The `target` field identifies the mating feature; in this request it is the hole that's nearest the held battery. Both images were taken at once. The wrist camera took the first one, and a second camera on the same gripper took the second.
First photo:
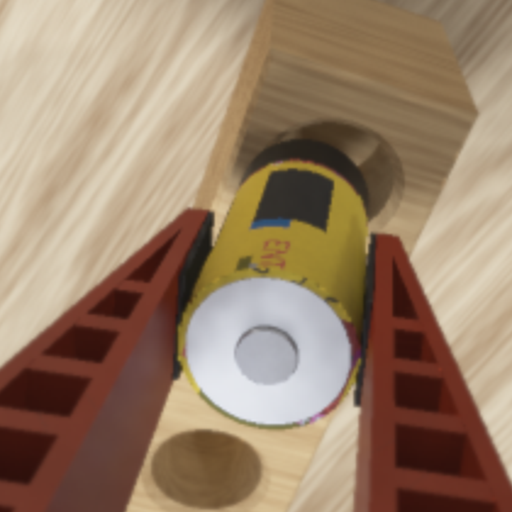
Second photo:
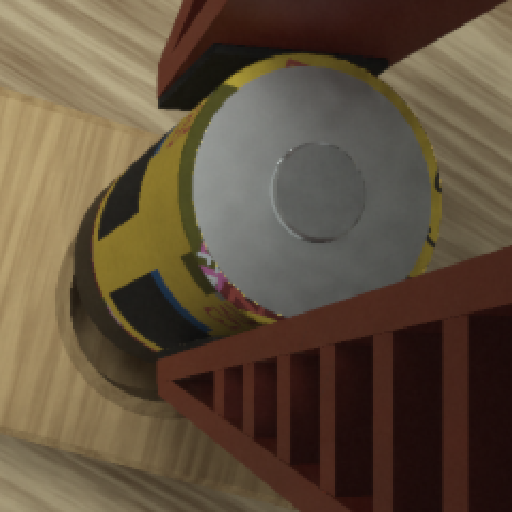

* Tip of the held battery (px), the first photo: (304,199)
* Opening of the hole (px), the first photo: (328,185)
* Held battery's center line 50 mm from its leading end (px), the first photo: (267,352)
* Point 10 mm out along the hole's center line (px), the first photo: (329,214)
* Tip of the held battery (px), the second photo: (171,265)
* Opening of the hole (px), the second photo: (172,303)
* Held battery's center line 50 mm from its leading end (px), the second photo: (315,194)
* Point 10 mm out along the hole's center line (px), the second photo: (182,304)
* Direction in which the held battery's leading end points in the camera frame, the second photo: [-0.28, 0.00, 0.96]
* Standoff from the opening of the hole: 4 mm
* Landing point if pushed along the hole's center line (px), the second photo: (167,266)
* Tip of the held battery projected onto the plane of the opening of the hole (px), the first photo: (304,187)

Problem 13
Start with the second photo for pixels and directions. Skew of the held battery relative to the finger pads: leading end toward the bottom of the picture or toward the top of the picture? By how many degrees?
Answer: 0.0°

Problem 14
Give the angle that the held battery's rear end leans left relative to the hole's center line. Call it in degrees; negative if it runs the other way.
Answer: -8.1

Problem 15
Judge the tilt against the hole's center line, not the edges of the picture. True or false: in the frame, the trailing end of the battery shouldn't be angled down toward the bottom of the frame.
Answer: False

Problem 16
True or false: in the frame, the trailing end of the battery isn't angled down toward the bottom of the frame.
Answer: True

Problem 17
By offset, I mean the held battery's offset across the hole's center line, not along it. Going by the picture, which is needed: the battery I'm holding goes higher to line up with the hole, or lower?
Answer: lower

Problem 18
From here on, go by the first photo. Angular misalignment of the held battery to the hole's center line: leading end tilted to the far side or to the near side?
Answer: Far side

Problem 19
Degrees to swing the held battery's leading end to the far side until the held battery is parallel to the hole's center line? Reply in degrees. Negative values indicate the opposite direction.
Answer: -8.7
